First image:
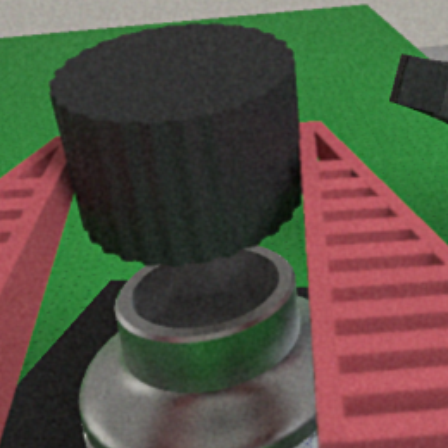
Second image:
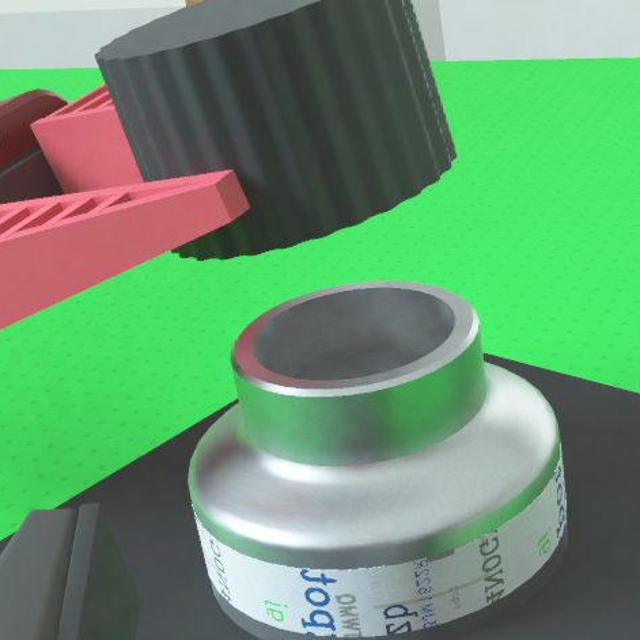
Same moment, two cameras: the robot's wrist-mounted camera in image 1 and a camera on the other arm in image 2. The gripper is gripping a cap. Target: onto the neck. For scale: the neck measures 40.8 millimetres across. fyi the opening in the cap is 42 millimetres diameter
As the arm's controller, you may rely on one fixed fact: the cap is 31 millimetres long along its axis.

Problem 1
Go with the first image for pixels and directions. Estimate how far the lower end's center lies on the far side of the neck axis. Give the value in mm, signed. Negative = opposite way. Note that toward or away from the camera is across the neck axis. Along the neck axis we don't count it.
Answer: -3
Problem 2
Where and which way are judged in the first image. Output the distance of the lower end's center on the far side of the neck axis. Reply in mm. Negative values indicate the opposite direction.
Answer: -3
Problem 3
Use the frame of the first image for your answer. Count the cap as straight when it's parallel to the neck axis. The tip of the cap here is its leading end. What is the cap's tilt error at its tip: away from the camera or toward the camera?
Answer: The tip is off by 10° away from the camera.
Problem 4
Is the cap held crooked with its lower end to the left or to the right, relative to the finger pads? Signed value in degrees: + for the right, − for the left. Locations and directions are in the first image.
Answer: 1
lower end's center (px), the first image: [195, 195]
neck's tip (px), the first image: [206, 284]
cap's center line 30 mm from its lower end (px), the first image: [175, 68]
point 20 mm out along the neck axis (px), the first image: [195, 205]
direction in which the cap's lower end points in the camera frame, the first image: [0.04, 0.89, 0.46]
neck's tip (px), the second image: [353, 331]
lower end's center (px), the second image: [311, 196]
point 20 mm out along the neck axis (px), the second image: [334, 216]
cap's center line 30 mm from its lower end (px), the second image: [247, 7]
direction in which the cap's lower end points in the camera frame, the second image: [0.29, 0.88, 0.38]
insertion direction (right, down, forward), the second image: [0.13, 0.88, 0.45]
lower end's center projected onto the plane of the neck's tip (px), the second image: [335, 332]
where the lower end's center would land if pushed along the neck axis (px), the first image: [209, 290]
